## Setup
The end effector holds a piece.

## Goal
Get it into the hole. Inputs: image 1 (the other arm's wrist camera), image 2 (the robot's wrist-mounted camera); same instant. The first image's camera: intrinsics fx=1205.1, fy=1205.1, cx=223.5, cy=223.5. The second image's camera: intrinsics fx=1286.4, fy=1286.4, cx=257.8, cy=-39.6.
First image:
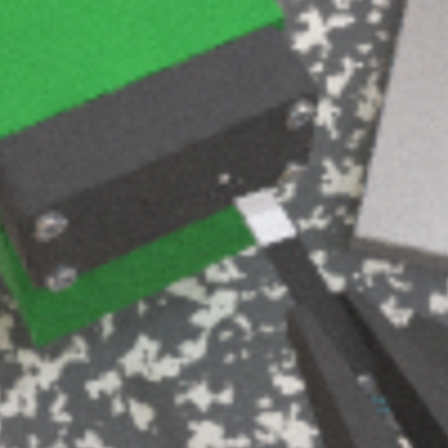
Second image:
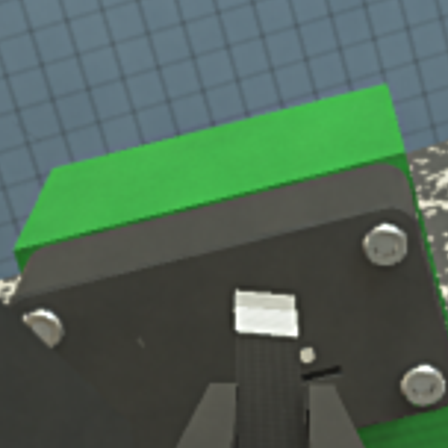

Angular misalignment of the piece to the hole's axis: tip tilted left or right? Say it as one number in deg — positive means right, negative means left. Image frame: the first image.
0
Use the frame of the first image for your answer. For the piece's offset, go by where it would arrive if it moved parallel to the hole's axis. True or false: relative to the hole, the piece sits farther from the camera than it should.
False
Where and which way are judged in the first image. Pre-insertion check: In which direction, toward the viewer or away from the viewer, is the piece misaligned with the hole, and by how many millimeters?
Toward the viewer, 20 mm
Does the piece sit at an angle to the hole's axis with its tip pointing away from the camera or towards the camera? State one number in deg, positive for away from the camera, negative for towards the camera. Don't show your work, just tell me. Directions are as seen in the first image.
-4
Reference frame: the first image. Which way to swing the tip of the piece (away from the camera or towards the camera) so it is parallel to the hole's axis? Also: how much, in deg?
away, 4°
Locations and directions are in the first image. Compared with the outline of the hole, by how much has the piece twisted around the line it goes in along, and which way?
Clockwise, 22°.
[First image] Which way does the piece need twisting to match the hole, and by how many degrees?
Counterclockwise, 22°
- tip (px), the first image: (251, 195)
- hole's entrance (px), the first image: (223, 188)
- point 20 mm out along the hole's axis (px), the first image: (271, 269)
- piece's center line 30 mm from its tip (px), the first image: (337, 334)
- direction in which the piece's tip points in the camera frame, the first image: [-0.49, -0.81, 0.32]
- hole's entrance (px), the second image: (313, 376)
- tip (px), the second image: (264, 295)
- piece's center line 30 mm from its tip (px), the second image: (271, 432)
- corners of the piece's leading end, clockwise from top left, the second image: (235, 290), (294, 296), (293, 300), (234, 295)
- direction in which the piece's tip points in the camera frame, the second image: [-0.02, -0.26, 0.97]
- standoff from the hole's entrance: 13 mm
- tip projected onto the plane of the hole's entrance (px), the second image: (265, 254)
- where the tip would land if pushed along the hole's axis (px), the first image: (217, 139)
